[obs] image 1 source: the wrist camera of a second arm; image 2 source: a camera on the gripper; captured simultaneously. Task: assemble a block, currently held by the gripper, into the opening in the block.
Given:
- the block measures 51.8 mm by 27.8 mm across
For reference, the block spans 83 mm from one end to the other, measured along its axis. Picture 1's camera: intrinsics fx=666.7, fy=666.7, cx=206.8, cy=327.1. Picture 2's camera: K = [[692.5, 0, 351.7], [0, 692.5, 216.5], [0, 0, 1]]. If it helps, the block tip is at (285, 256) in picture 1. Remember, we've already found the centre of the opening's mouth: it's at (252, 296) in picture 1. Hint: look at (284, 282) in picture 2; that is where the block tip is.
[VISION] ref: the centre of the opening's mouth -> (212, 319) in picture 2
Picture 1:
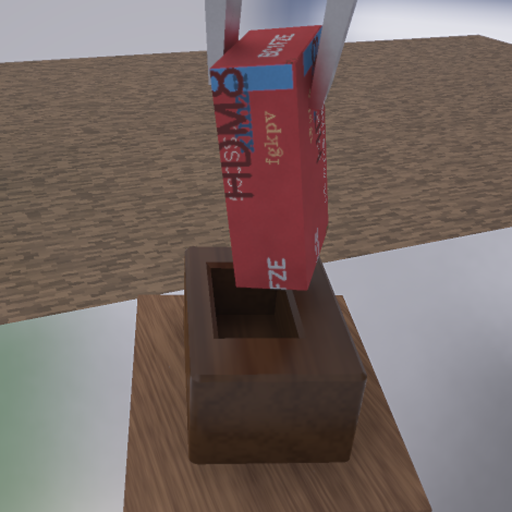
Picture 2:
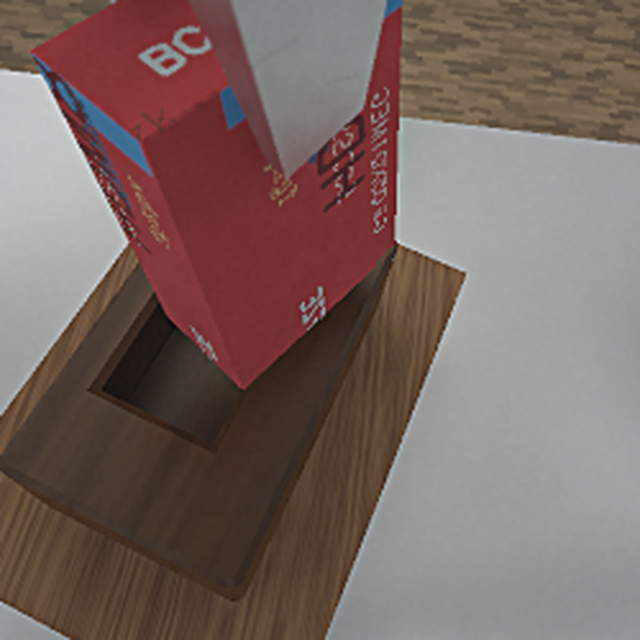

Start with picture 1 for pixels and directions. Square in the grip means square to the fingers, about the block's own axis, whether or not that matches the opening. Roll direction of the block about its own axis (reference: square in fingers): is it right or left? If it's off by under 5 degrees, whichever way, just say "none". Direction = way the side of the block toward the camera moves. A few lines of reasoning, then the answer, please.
Across its tip, its midline runs from (253, 255) to (317, 257)
Square in the fingers, that would run from (253, 255) to (317, 257)
So it's rolled about 0°
Final answer: none
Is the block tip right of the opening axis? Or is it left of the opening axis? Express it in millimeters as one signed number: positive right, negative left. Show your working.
Tip at (285, 256), opening at (252, 296)
Gap along the axis ≈ 12.3 mm
Pushed straight in, it lands at (282, 281)
Its miss has a component of 28.6 px right
Scale that way ≈ 2.42 px/mm
Offset = 28.6 / 2.42 = 11.8 mm
Final answer: 11.8
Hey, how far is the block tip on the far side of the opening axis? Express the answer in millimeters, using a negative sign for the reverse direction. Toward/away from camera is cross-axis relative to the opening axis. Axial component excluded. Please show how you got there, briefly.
Picture 1: tip at (285, 256), opening at (252, 296)
Picture 2: tip at (284, 282), opening at (212, 319)
Let g be the gap along the axis, d the offset away from picture 1's camera, and s the offset to the right in picture 1
s ≈ 11.8 mm
In picture 1 it looks 17.8 mm out along the axis: 0.85 g + 0.52 d - 0.01 s = 17.8
In picture 2 it looks 18.5 mm across the axis (right is positive): 0.72 d + 0.69 s = 18.5
Solving: g = 12.3 mm, d = 14.4 mm
Final answer: 14.4
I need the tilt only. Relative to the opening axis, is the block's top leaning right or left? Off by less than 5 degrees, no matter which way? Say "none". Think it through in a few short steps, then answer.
Tip at (285, 256)
50 mm back along its center line: (276, 137)
If it were straight, that would be at (298, 136)
The difference has a component of 21.8 px left
At about 2.71 px/mm, that's 21.8 / 2.71 = 8.0 mm
Its top leans asin(8.0 / 50) = 9° that way, so its tip points right
Final answer: Left
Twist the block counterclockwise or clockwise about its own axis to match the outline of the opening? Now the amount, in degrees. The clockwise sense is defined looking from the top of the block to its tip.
Counterclockwise, 20 degrees
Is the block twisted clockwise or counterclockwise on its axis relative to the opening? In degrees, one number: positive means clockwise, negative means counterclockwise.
20
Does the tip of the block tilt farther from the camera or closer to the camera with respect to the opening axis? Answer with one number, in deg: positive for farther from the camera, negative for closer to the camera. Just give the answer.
1
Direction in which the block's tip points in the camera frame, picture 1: [0.13, 0.82, 0.56]
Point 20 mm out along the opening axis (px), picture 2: (208, 284)
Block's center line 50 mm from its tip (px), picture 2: (255, 147)
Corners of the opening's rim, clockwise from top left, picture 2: (213, 216), (311, 260), (212, 442), (98, 387)
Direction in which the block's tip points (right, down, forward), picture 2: [0.03, 0.59, 0.81]
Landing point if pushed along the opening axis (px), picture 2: (283, 303)
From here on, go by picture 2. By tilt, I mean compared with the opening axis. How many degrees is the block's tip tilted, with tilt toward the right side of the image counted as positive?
8°
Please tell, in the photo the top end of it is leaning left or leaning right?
left
